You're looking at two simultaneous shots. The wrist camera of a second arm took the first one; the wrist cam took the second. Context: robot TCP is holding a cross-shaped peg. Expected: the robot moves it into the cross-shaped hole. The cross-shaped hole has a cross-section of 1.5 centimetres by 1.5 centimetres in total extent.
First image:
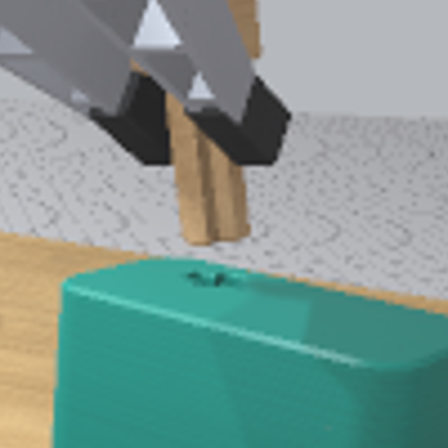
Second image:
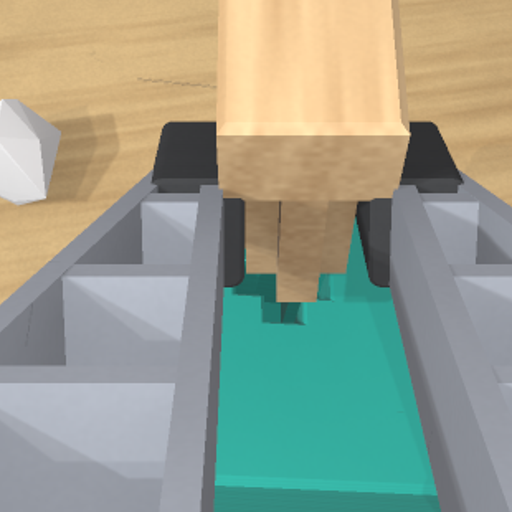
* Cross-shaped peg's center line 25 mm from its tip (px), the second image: (301, 179)
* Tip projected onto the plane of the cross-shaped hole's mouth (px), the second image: (284, 290)
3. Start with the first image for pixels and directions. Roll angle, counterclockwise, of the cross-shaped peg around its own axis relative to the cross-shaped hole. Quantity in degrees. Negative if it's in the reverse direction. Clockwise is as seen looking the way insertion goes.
0
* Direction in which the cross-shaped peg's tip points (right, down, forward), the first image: [0.12, 0.97, 0.21]
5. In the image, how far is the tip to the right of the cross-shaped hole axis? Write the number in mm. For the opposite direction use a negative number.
-1.1
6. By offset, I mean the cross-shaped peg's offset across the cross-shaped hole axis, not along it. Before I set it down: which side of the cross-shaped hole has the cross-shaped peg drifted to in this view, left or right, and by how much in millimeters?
Left, 1.1 millimeters
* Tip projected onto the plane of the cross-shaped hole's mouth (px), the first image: (213, 281)
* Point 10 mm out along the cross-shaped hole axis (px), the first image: (221, 236)
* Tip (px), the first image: (216, 239)
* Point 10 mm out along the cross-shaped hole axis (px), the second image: (293, 243)
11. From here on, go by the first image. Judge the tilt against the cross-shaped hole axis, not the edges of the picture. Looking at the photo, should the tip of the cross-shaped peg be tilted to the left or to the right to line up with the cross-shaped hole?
To the left.
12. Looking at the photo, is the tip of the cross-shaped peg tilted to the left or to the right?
To the right.
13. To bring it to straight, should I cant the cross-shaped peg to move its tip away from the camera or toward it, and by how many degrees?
Tip toward the camera, 2°
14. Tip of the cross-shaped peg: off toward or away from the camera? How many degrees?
Away, 2°
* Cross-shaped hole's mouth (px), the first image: (218, 279)
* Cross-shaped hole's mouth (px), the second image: (283, 277)
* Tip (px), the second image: (295, 257)
